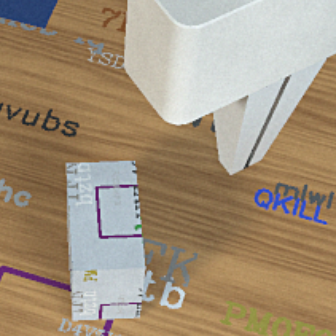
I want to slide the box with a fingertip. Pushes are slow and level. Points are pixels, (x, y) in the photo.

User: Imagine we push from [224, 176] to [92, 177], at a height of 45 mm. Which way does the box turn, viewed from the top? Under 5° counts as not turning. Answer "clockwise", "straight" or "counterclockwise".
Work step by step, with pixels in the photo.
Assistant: In the photo, it goes mostly left.
The center of mass is at [103, 241]. Projected to the push's height, it's at [104, 224].
The push's line passes above the center of mass.
Pushing left, above the center of mass, turns it counterclockwise.
Answer: counterclockwise
